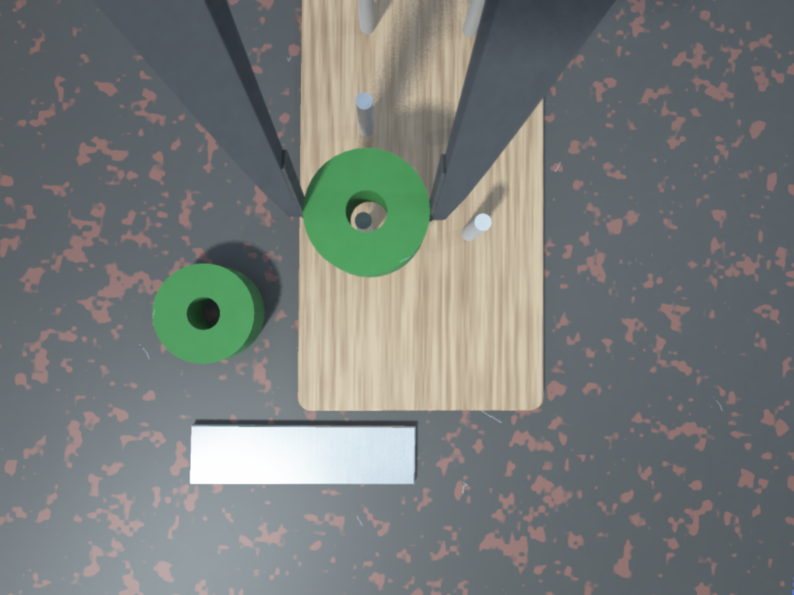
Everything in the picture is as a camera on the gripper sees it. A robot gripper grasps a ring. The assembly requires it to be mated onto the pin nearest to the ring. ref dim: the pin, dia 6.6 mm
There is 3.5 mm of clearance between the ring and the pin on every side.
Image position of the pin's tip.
(363,220)
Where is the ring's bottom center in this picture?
(369,220)
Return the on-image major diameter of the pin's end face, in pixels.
17 px
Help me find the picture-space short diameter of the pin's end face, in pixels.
17 px
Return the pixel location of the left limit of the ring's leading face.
(312,220)
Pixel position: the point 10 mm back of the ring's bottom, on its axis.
(367,214)
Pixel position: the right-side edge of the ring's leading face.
(426,220)
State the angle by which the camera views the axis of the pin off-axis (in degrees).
11 degrees
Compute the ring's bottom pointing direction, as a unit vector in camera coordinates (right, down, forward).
[0.00, 0.01, 1.00]
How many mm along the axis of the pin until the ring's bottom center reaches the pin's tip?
Unclear when looking along the axis: roughly 4 to 22 mm. A look from the side would help.
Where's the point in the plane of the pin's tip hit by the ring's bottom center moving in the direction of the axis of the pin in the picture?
(370,224)
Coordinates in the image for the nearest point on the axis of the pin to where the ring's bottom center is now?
(362,216)
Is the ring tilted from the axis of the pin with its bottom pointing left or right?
Right
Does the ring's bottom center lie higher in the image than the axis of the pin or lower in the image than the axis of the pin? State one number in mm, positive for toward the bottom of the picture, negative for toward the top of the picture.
1.4
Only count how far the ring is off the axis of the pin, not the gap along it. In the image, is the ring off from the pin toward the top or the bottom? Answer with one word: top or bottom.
bottom
